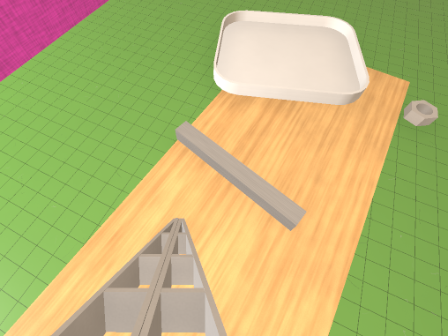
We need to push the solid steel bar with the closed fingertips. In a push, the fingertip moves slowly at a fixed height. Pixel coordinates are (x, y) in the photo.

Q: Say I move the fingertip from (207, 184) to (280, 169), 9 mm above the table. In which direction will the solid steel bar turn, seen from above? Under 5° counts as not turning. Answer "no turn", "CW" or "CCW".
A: CCW
